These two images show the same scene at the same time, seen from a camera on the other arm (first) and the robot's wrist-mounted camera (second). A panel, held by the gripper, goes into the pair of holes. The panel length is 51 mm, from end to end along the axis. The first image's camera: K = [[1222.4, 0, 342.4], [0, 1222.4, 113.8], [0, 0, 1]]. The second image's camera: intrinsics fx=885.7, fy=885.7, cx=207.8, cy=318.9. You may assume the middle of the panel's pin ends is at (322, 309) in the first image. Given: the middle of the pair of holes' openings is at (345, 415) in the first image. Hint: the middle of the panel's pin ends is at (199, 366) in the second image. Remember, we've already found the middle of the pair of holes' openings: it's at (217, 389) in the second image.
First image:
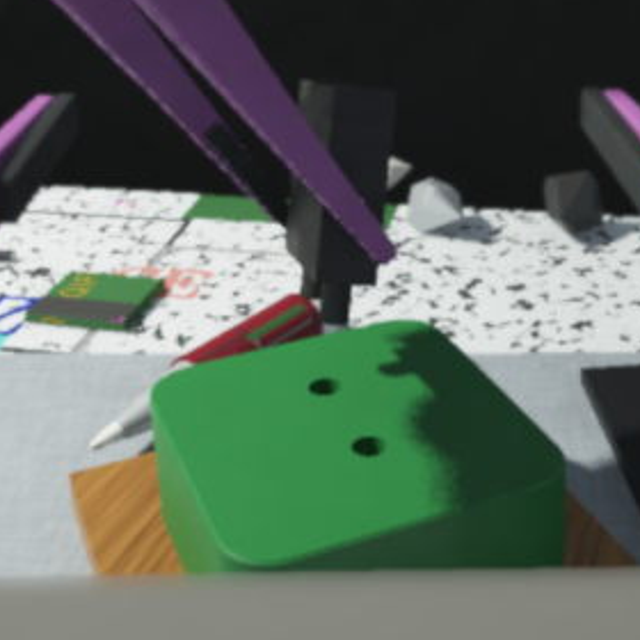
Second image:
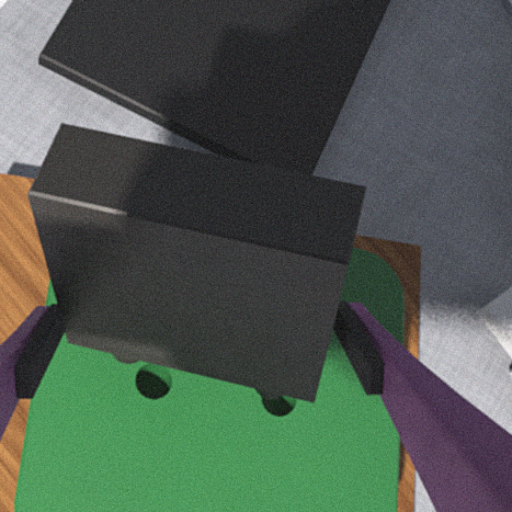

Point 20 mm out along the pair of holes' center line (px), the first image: (341, 336)
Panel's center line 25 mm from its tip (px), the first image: (334, 199)
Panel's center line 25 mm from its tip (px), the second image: (198, 293)
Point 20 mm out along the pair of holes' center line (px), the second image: (238, 369)
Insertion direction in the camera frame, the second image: [-0.20, 0.27, 0.94]
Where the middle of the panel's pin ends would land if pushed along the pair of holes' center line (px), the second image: (178, 390)
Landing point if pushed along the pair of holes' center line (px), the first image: (327, 399)
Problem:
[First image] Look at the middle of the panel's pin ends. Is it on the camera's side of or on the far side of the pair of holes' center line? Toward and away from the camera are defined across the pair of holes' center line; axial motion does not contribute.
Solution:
Far side
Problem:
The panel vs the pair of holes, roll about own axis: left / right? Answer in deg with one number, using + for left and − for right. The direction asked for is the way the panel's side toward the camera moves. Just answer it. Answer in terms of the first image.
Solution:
11.0
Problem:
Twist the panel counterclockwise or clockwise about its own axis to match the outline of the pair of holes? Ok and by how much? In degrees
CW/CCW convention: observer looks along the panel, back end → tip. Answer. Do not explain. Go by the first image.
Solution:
11.0° counterclockwise
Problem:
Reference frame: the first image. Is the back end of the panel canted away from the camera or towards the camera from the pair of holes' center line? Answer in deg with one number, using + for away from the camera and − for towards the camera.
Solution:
16.4
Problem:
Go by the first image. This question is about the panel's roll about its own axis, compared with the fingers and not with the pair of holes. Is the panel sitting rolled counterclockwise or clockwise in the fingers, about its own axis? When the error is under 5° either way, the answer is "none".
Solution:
Clockwise
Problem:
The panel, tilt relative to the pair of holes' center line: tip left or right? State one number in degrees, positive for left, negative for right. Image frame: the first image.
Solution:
8.9
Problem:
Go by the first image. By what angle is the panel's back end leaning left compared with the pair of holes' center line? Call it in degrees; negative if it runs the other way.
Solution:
-8.9
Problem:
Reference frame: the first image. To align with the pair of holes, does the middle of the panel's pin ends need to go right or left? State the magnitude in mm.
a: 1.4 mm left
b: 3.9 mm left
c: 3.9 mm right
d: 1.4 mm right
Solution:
c
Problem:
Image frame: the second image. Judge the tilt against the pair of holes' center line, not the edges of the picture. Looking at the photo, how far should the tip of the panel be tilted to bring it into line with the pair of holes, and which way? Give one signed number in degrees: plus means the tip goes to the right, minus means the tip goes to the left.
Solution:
-10.7°
